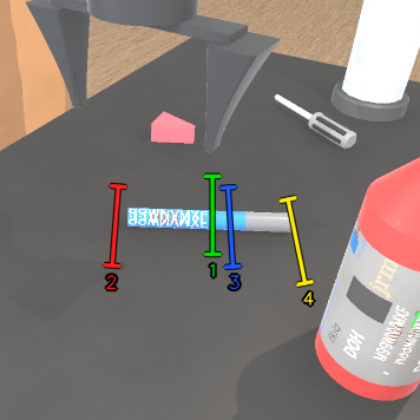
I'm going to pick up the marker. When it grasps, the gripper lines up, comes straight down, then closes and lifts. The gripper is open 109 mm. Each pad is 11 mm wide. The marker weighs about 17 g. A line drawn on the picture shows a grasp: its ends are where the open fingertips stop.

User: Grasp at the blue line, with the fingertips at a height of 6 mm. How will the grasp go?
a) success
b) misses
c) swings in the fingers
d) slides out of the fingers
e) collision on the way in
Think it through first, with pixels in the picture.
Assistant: Open fingertips: (232, 266) and (228, 187)
Way in: clear.
The fingers overlap it by 10 mm from their tips.
Width at the pads: 15 mm
Once gripped, the pads press on it head-on.
Weight: about 17 g
Center of mass: (209, 219), 18 mm horizontally from the middle of where it's gripped
The pads can hold that.
Answer: a
